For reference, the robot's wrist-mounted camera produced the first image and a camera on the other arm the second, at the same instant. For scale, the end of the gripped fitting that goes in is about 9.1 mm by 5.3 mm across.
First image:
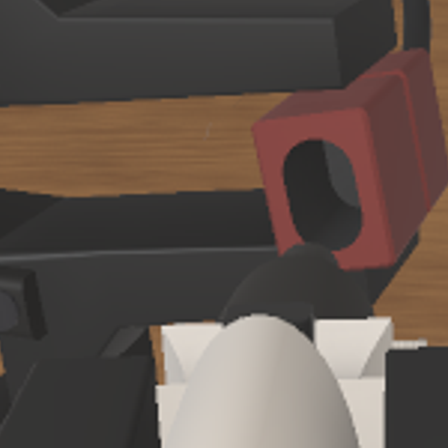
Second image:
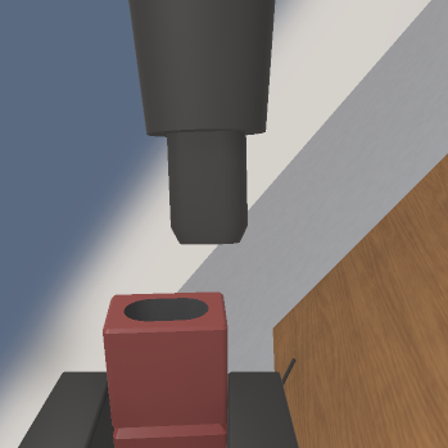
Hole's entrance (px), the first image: [322, 195]
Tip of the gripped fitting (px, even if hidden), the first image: [310, 287]
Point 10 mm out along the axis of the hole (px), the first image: [288, 232]
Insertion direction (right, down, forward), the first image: [0.22, -0.33, 0.92]
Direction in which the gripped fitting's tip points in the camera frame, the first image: [-0.01, -0.29, 0.96]
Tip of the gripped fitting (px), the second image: [209, 242]
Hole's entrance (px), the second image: [166, 309]
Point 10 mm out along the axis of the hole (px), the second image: [162, 231]
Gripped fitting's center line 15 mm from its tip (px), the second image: [205, 110]
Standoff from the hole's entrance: 8.4 mm
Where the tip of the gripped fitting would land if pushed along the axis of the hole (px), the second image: [210, 306]
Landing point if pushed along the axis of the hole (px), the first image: [337, 254]

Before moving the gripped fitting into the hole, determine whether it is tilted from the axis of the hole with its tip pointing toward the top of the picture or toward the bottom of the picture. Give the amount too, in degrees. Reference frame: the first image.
Down, 3 deg

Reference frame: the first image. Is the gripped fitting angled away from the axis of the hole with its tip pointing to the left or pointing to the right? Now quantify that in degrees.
Left, 13 deg

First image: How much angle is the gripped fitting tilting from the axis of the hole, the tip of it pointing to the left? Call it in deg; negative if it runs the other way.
13

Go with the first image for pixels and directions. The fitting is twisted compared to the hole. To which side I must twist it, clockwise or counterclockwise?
Counterclockwise

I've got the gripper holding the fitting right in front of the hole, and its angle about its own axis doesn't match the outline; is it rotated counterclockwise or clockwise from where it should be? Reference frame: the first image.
It's rotated 9° clockwise from where it should be.

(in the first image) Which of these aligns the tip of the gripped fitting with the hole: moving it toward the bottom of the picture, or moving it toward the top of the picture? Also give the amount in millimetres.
Up, 5.3 mm

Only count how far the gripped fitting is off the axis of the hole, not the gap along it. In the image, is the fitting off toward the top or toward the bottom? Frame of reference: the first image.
Bottom
